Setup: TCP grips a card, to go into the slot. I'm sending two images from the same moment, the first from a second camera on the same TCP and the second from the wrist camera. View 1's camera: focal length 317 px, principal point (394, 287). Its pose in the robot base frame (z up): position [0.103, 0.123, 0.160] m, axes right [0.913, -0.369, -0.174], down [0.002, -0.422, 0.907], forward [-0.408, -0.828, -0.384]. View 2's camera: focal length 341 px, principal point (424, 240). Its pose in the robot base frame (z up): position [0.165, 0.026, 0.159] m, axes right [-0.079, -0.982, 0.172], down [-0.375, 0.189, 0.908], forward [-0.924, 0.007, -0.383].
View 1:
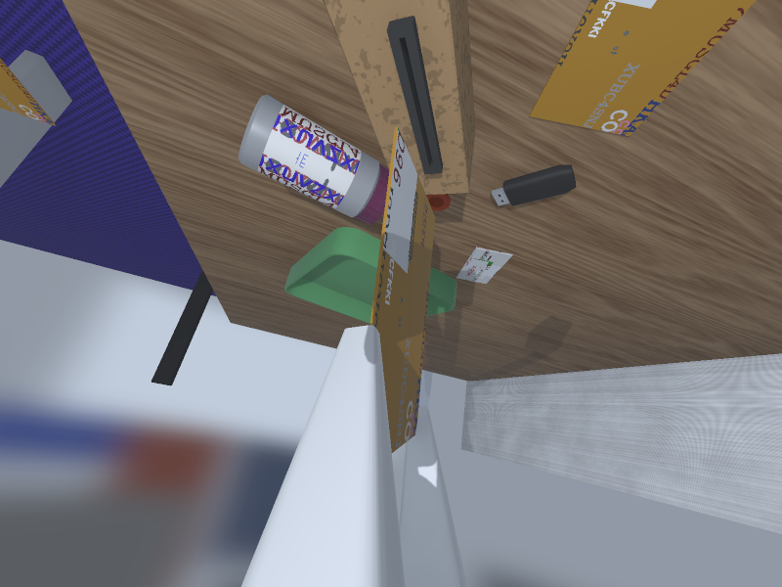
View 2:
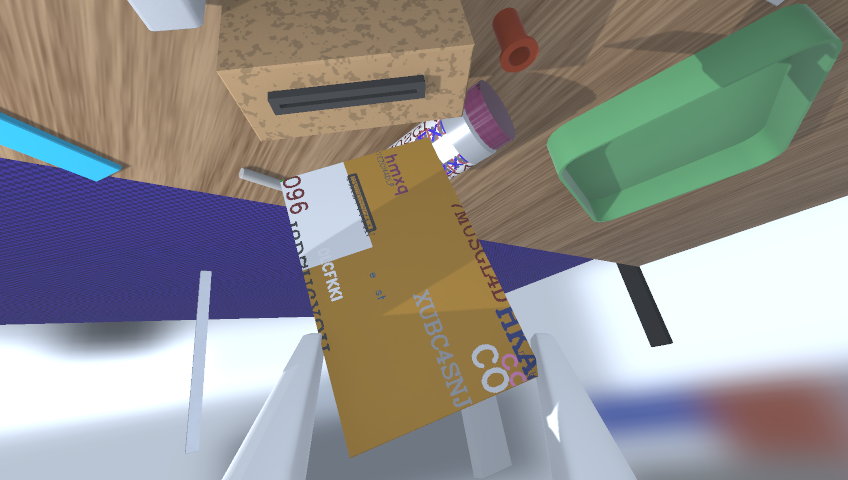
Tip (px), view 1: (419, 182)
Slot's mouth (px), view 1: (419, 115)
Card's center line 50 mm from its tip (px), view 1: (405, 326)
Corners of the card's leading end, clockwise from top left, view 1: (396, 130), (399, 130), (434, 215), (432, 215)
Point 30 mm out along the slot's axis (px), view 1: (407, 175)
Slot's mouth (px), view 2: (349, 98)
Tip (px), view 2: (356, 158)
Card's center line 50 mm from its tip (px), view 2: (404, 287)
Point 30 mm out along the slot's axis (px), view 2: (356, 159)
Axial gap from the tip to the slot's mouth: 33.0 mm
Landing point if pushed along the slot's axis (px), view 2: (348, 89)
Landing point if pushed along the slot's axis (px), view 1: (431, 115)

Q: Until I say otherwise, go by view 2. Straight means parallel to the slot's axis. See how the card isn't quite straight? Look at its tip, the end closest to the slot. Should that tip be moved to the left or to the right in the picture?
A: Right

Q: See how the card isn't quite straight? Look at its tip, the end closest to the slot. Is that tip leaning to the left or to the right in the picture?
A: Left

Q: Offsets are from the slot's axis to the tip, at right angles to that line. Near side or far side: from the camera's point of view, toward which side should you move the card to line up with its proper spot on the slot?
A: Far side

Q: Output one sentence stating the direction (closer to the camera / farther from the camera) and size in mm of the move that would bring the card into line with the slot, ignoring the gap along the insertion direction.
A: Move it 4.7 mm farther from the camera.

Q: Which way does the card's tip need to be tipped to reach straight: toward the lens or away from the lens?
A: Toward the lens, by 2°.

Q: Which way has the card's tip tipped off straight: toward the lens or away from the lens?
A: Away from the lens, by 2°.
